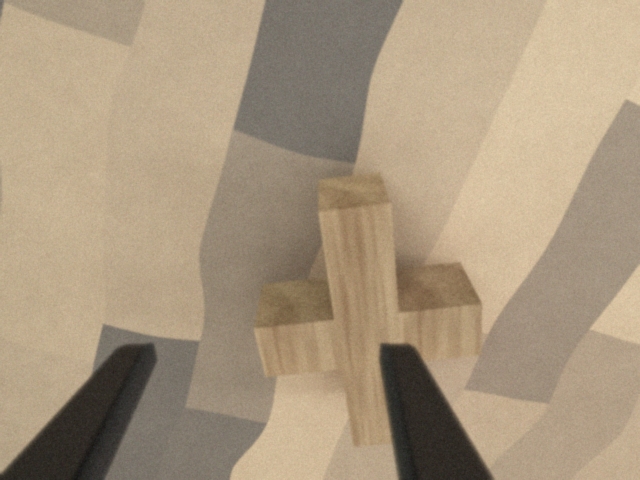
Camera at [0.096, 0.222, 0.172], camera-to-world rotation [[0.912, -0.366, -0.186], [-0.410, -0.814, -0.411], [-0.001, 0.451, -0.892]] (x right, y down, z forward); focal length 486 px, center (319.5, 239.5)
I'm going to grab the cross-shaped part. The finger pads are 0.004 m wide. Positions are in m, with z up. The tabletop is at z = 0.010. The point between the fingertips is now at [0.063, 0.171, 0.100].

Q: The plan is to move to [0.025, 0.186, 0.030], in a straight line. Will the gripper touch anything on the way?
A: No.
